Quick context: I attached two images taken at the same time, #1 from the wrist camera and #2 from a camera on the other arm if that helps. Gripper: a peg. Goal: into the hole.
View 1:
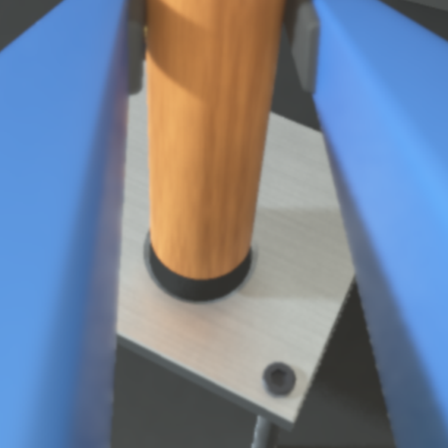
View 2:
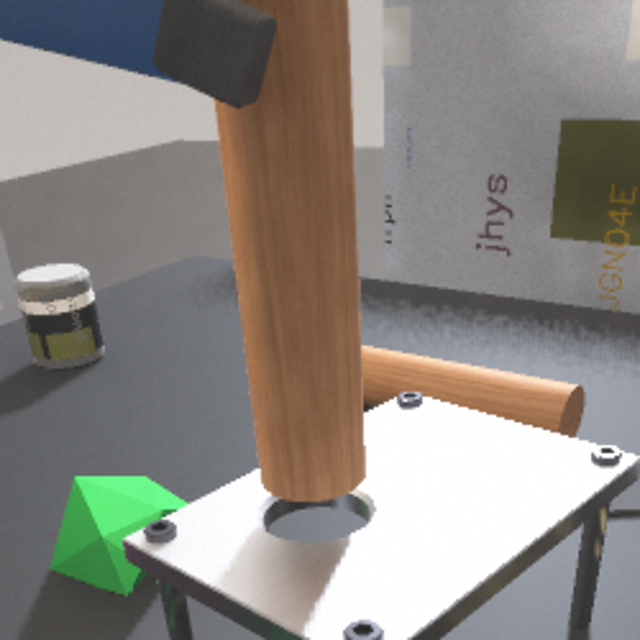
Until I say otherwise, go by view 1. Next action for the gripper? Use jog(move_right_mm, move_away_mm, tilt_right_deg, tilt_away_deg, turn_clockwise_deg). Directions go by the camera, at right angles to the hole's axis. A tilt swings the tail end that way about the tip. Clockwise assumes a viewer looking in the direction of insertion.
jog(0.0, 0.1, 0, 0, 0)
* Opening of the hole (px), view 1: (200, 250)
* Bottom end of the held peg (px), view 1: (201, 231)
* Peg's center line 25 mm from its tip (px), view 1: (205, 162)
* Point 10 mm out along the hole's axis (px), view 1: (201, 225)
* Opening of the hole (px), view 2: (316, 510)
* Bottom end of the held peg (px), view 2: (313, 475)
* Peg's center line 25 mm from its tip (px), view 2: (303, 348)
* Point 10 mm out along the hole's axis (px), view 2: (313, 465)
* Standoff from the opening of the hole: 7.7 mm
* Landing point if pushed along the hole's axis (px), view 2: (315, 510)
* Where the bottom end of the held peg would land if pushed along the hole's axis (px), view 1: (200, 250)

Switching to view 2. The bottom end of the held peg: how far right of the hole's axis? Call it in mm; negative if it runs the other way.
-0.1
